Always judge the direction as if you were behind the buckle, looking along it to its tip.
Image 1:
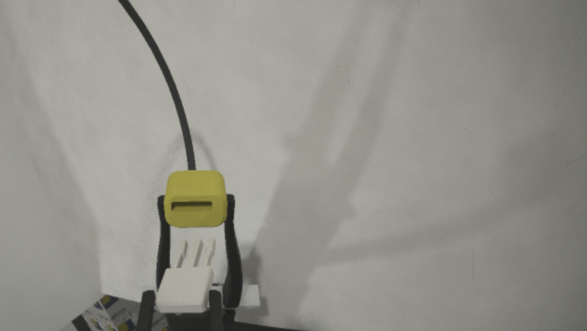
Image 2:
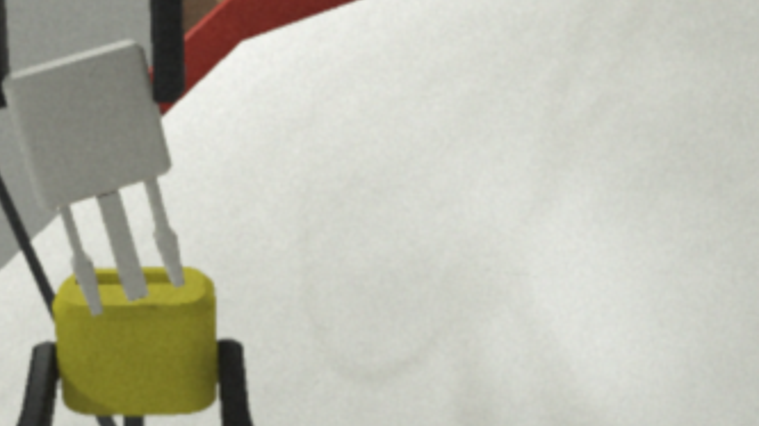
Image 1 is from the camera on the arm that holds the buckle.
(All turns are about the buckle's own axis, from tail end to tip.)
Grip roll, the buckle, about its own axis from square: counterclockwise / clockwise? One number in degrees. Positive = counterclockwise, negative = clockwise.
+16
